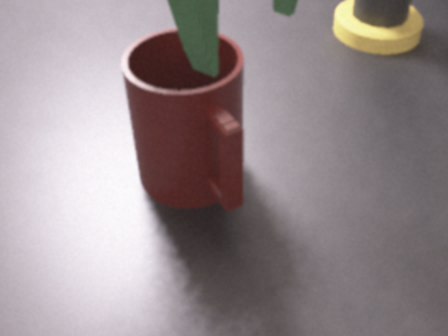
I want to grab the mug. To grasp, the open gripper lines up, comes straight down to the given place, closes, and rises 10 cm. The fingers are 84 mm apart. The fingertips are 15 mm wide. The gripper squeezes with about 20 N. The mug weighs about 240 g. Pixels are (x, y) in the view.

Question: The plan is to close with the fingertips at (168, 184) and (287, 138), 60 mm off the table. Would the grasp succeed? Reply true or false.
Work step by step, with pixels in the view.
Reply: Way in: clear.
The fingers overlap it by 28 mm from their tips.
Width at the pads: 11 mm
Once gripped, the pads press on it head-on.
Weight: about 240 g
Center of mass: (191, 130), 55 mm horizontally from the middle of where it's gripped
The pads can hold that.
Answer: true
